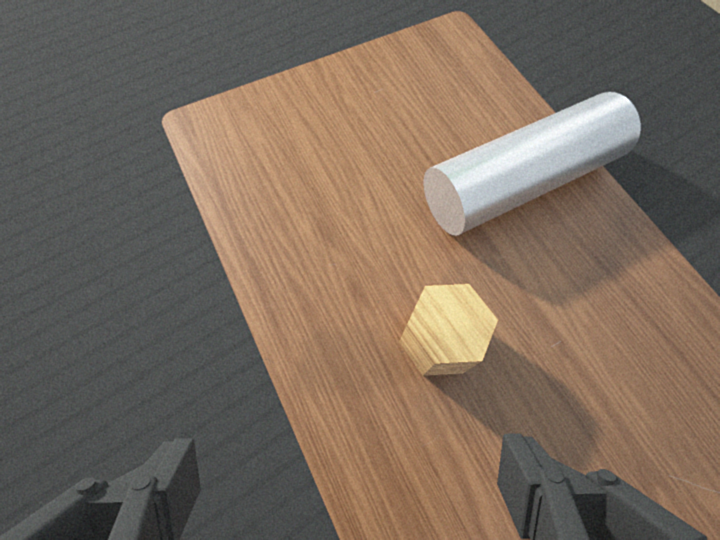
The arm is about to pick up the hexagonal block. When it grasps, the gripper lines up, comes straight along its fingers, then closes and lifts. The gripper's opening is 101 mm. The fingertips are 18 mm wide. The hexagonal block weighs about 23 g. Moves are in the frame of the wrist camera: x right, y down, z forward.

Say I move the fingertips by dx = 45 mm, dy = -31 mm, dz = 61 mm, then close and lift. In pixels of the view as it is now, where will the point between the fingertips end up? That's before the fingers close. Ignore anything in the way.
[447, 339]

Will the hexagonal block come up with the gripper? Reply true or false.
true

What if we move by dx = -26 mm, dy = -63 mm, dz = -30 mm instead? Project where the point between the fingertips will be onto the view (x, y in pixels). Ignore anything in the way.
[247, 273]

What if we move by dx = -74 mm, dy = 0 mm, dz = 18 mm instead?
[156, 440]

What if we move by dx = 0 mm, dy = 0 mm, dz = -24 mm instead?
[348, 501]

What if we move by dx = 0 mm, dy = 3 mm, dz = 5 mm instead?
[350, 462]
